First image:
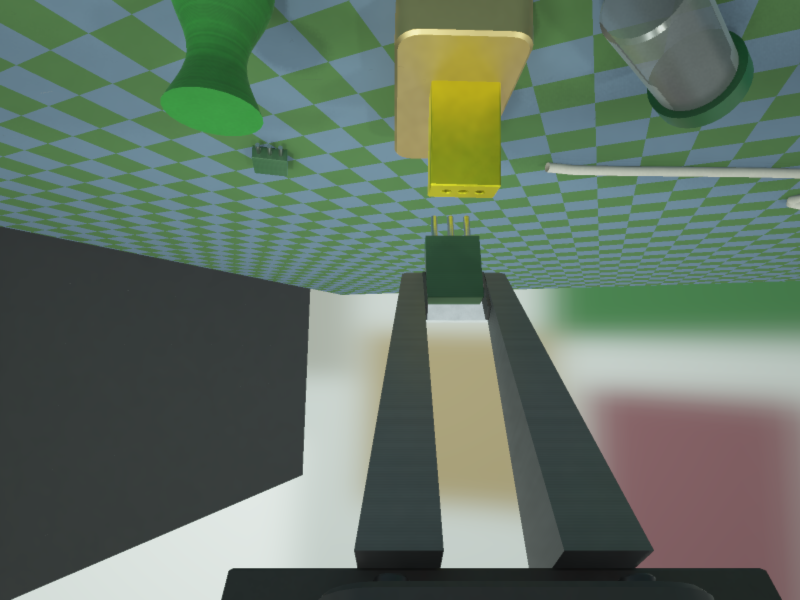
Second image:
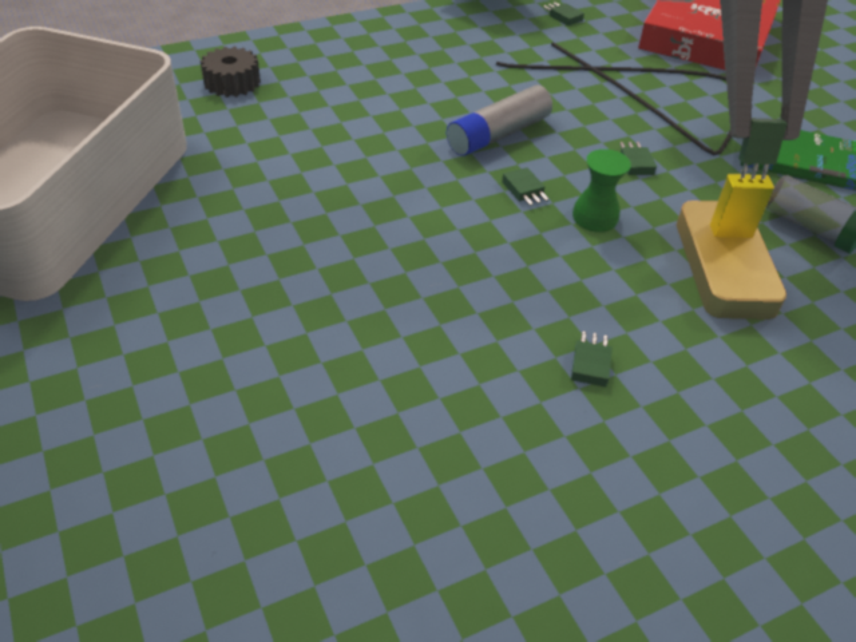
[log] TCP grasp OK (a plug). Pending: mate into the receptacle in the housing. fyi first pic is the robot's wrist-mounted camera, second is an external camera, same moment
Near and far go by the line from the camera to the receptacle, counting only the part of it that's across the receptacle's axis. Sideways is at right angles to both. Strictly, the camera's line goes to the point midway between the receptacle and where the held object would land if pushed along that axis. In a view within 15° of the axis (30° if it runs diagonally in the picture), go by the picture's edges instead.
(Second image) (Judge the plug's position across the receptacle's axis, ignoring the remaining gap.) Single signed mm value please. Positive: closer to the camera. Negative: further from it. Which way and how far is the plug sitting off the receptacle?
7.1

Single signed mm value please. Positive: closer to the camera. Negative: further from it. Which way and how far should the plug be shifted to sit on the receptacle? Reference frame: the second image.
-7.1

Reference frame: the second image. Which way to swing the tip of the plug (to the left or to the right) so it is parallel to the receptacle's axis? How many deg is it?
Left, 7°

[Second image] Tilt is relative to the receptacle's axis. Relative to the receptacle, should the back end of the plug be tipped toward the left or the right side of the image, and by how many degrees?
Toward the right side, 7 degrees

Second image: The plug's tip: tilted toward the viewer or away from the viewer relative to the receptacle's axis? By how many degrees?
Toward, 15°

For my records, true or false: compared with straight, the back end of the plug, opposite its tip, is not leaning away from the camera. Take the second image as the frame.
False

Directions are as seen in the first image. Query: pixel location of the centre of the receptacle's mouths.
(463, 192)

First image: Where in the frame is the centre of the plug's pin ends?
(450, 217)

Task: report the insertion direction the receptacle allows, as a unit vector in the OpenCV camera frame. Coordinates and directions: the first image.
[0.02, -1.00, 0.10]

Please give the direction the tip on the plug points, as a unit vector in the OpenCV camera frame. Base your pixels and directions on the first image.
[0.00, -0.93, 0.37]

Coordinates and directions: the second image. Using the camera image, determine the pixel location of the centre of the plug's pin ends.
(752, 178)

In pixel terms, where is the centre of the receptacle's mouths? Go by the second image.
(751, 180)

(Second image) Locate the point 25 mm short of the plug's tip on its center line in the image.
(765, 127)

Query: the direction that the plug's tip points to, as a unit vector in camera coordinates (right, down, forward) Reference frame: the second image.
[-0.06, 0.87, 0.49]

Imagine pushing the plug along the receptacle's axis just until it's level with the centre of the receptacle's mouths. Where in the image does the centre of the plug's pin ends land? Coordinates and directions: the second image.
(748, 188)

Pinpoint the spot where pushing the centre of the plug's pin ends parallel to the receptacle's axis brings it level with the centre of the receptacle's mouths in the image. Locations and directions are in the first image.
(450, 198)

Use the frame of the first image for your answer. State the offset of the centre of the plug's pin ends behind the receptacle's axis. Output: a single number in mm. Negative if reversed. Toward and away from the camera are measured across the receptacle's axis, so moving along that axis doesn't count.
6.0

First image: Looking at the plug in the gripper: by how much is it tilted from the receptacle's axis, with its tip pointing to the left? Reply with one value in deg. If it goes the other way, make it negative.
3

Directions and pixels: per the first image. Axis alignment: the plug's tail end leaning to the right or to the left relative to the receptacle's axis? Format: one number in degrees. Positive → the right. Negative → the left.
3
